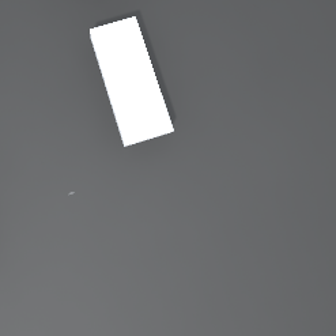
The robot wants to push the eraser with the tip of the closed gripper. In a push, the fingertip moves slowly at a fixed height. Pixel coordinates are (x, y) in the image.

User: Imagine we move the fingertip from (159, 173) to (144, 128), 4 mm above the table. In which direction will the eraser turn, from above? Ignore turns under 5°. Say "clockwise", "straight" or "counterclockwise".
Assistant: straight
